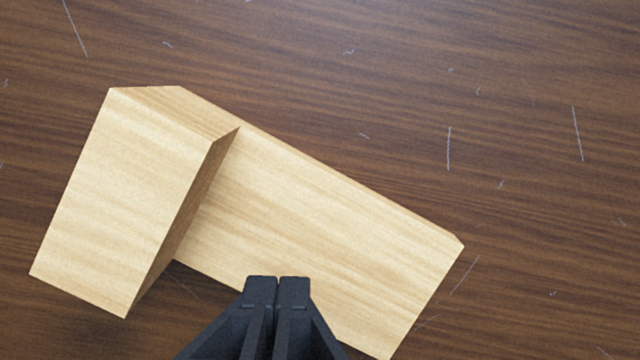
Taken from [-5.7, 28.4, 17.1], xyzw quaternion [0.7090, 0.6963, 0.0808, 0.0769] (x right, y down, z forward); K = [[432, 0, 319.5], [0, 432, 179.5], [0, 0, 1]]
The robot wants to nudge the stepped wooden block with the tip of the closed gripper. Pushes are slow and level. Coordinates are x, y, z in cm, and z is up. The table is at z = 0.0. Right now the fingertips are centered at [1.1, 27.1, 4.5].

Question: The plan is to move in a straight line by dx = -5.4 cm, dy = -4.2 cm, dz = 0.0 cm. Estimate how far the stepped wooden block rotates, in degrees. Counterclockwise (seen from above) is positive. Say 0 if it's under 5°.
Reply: 0
